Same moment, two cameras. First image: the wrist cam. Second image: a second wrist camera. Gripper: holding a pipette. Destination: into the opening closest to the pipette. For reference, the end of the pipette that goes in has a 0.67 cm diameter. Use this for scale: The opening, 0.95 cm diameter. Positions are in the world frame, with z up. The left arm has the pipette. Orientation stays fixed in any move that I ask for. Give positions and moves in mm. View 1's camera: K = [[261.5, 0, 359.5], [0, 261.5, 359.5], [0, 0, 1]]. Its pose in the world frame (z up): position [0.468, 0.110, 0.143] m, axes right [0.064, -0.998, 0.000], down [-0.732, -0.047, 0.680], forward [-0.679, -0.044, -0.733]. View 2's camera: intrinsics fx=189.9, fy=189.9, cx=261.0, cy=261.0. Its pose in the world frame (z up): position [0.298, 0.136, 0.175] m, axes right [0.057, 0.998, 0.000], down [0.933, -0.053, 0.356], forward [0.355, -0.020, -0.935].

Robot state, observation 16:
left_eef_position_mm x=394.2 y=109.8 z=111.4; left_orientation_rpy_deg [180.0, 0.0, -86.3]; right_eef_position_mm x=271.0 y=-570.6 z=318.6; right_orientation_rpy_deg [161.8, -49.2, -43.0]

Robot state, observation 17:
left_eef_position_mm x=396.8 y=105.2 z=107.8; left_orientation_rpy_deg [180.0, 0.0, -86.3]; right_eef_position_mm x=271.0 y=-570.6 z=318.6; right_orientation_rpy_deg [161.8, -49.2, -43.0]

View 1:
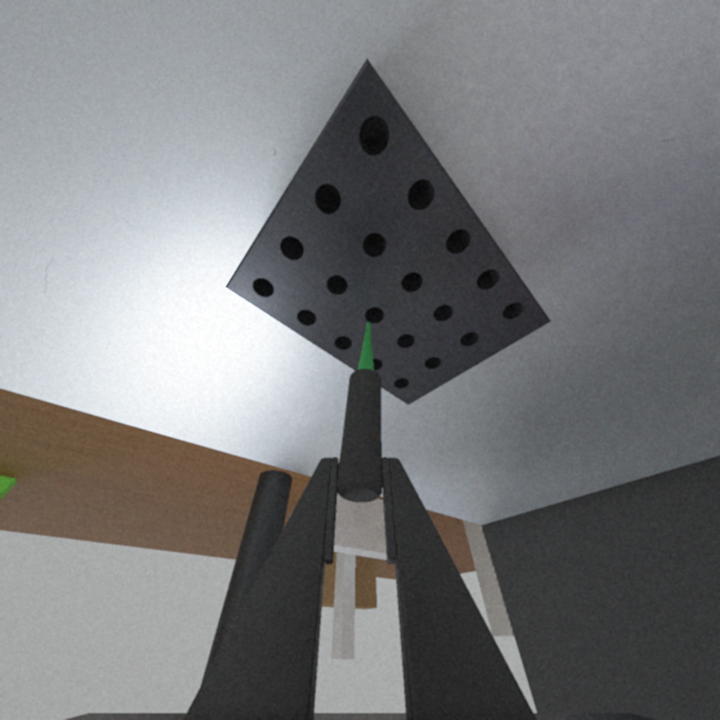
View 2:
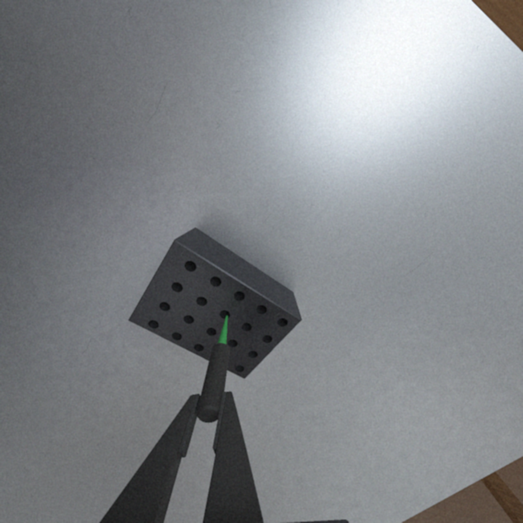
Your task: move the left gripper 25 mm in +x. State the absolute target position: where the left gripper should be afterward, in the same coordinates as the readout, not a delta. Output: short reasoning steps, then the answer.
Now at x=396.8 y=105.2 z=107.8
Move by x=25.0 y=0.0 z=0.0
x: 396.8 + 25.0 = 421.8
y: 105.2 + 0.0 = 105.2
z: 107.8 + 0.0 = 107.8
Answer: x=421.8 y=105.2 z=107.8
